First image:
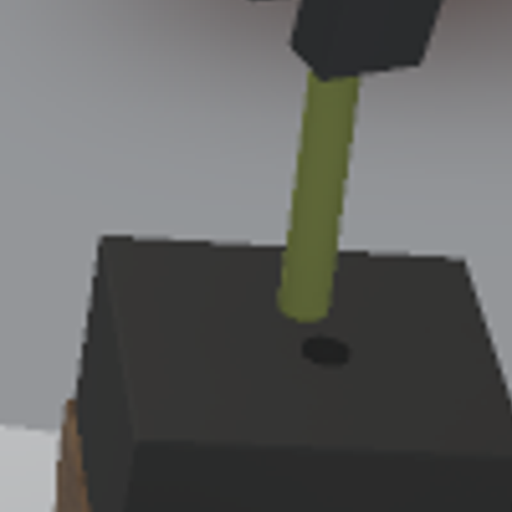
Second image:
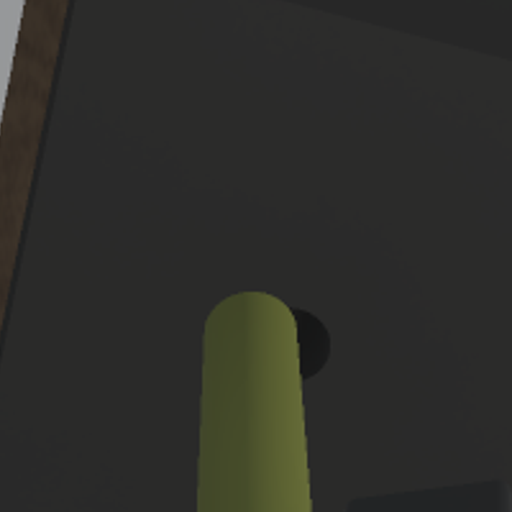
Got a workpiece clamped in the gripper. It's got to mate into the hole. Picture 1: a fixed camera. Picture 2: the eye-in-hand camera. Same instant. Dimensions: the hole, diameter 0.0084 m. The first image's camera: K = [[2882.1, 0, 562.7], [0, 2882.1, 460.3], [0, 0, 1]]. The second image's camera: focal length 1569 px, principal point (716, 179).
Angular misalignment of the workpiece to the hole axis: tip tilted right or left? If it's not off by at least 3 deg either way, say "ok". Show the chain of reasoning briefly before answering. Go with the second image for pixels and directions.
Tip at (250, 327)
30 mm back along its center line: (254, 497)
If it were straight, that would be at (213, 505)
The difference has a component of 38.9 px right
At about 13.87 px/mm, that's 38.9 / 13.87 = 2.8 mm
Its rear end leans asin(2.8 / 30) = 5° that way, so its tip points left
So: left

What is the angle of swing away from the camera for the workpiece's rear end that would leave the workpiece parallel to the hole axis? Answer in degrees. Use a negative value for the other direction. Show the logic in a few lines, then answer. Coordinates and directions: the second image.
Tip at (250, 327)
30 mm back along its center line: (254, 497)
If it were straight, that would be at (213, 505)
The difference has a component of 11.9 px towards the camera
At about 11.62 px/mm, that's 11.9 / 11.62 = 1.0 mm
Its rear end leans asin(1.0 / 30) = 2° that way, so its tip points away from the camera
So: 2

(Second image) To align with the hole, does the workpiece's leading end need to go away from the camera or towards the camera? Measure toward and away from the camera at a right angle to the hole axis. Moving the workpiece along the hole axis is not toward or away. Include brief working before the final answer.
The second image: tip at (250, 327), hole at (287, 345)
The first image: tip at (302, 313), hole at (326, 351)
Let g be the gap along the axis, d the offset away from the second image's camera, and s the offset to the right in the second image
s ≈ -3.7 mm
In the second image it looks -1.3 mm out along the axis: 0.46 g + 0.89 d + 0.02 s = -1.3
In the first image it looks 5.2 mm out along the axis: 0.82 g + 0.19 d + 0.54 s = 5.2
Solving: g = 10.3 mm, d = -6.7 mm
So: away

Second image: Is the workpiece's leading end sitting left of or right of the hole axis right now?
left
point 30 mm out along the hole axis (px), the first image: (359, 199)
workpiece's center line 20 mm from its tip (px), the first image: (317, 203)
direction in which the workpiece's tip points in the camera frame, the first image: [-0.16, 0.84, 0.53]
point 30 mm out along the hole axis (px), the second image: (261, 511)
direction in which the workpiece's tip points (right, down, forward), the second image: [-0.28, -0.34, 0.90]
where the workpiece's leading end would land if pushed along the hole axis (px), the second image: (260, 280)
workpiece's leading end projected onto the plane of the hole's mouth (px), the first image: (292, 364)

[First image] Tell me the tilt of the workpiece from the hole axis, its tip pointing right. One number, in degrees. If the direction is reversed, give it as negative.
4

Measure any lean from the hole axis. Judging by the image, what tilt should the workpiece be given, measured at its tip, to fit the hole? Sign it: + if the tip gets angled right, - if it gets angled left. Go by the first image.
-4°
